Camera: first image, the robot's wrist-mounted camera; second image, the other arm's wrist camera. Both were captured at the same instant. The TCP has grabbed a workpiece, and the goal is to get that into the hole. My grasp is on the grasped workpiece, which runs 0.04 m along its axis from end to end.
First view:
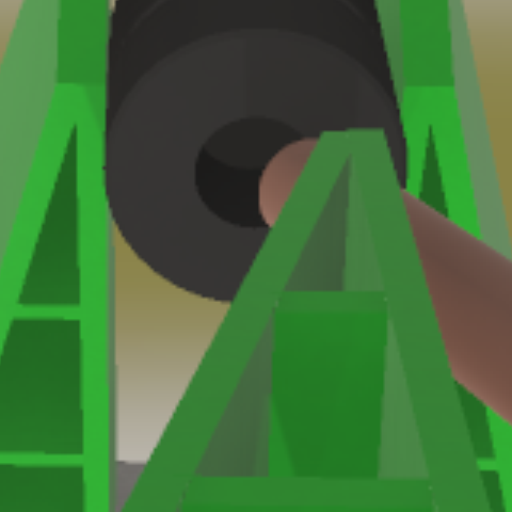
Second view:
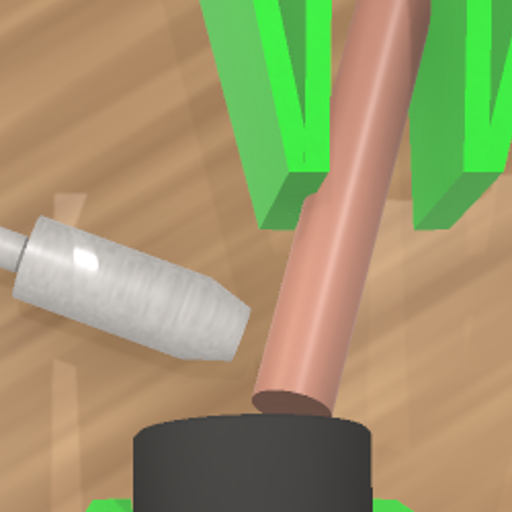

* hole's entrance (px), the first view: (255, 173)
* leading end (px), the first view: (309, 190)
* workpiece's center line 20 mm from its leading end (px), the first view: (428, 278)
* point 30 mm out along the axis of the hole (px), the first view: (275, 410)
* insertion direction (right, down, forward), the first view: [0.04, -0.46, 0.89]
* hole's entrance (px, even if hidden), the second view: (250, 433)
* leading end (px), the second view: (291, 408)
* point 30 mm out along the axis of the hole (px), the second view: (248, 75)
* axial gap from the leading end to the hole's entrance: 2.0 mm
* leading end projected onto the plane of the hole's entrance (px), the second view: (291, 432)
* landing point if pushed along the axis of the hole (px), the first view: (307, 177)
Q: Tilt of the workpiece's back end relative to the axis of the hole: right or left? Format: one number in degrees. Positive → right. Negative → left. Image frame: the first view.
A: 17
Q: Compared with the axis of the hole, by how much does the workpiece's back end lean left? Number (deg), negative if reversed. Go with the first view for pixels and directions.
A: -17
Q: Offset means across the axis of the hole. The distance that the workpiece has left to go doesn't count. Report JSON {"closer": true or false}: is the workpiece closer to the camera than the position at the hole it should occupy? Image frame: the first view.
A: {"closer": false}
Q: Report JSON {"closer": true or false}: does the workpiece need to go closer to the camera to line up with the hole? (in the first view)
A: {"closer": true}
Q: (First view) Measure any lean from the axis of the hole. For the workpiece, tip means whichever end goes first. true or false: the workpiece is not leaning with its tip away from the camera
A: false
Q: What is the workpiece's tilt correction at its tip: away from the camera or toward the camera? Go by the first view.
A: The tip needs 9° toward the camera.
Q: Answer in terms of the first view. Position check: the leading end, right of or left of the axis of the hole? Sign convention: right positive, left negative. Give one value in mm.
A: 3.3
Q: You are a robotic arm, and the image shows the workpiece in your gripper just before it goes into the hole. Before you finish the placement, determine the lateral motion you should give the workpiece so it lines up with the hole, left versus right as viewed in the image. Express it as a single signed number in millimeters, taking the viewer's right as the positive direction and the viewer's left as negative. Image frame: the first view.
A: -3.3 mm
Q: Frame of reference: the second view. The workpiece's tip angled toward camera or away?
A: toward
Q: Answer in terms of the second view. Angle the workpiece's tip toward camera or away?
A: away
